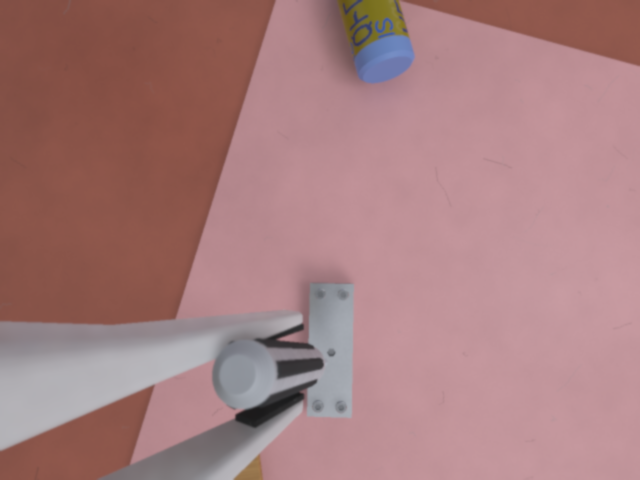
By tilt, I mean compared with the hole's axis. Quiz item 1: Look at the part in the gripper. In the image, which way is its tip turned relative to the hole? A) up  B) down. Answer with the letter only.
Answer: B
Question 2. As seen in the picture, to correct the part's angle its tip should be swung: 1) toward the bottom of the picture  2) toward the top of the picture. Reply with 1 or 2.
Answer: 2
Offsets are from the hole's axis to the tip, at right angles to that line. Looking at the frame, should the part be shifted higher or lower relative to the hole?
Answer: Lower
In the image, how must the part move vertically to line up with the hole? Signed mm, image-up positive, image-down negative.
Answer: -2.0 mm
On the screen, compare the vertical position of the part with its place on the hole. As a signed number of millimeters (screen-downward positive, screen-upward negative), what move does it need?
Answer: +2.0 mm
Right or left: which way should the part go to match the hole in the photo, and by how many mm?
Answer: Right, 3.4 mm
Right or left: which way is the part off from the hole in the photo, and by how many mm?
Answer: Left, 3.4 mm
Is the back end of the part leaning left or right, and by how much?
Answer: Left, 9°
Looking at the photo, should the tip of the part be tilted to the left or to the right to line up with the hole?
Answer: To the left.
